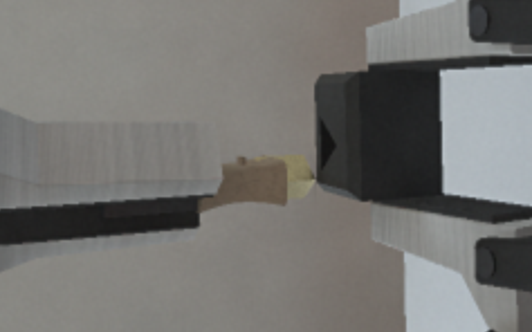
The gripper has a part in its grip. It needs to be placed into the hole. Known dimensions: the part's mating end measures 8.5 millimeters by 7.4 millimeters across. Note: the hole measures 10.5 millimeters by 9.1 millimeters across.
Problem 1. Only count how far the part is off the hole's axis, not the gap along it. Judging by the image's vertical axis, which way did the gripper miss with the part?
Down

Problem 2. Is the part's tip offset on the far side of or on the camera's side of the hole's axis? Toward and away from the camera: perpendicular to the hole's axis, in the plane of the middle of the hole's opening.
far side

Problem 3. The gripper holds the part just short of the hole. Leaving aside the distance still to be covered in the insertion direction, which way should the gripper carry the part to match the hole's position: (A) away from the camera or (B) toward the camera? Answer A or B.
B

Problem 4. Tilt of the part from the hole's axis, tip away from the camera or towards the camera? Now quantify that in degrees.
0 degrees
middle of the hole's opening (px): [325, 144]
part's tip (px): [308, 177]
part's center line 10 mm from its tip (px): [256, 180]
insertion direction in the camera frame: [0.90, -0.02, 0.44]
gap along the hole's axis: 1.3 mm
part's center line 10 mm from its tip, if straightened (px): [256, 180]
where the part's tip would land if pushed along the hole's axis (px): [314, 176]
